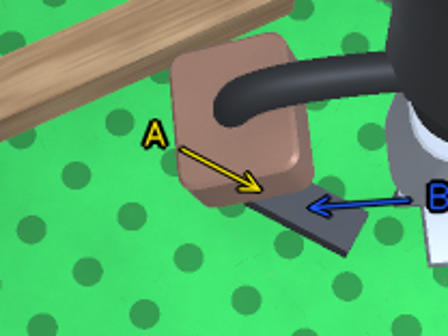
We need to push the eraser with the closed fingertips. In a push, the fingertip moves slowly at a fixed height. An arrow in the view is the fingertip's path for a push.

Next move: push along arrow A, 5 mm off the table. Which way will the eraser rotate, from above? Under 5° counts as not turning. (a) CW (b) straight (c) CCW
b
